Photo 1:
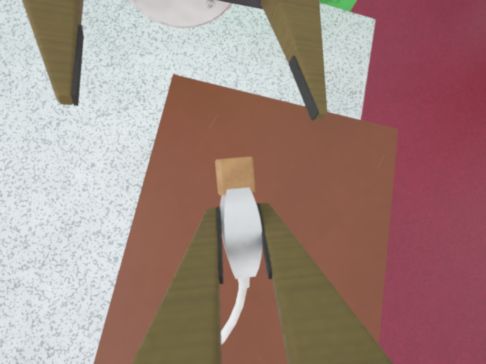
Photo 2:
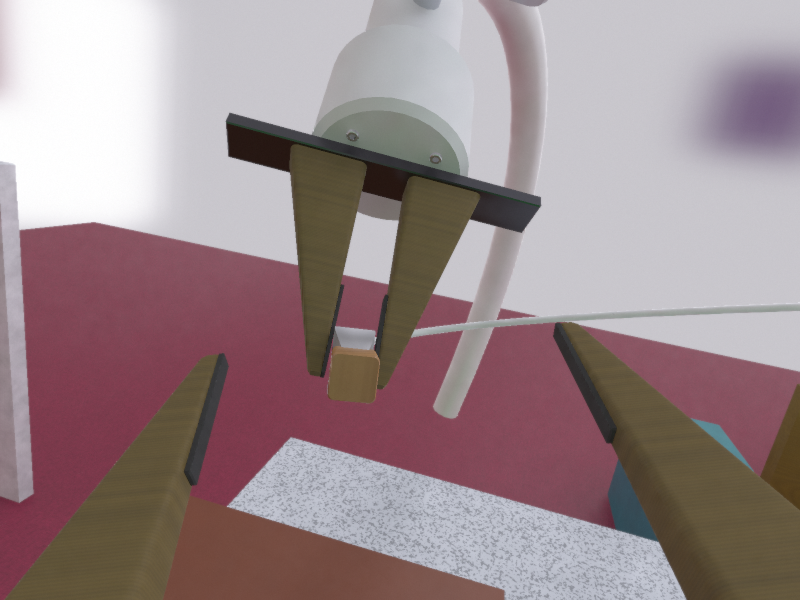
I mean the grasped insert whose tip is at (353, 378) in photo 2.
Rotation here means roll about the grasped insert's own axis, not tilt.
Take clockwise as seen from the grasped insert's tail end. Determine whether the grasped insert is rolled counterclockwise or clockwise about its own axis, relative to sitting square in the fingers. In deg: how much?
6° clockwise
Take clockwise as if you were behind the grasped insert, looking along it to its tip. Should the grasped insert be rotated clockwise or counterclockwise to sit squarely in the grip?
counterclockwise
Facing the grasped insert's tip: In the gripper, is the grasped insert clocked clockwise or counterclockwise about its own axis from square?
counterclockwise
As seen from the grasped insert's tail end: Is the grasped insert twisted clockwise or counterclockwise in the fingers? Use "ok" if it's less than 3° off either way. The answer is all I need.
clockwise
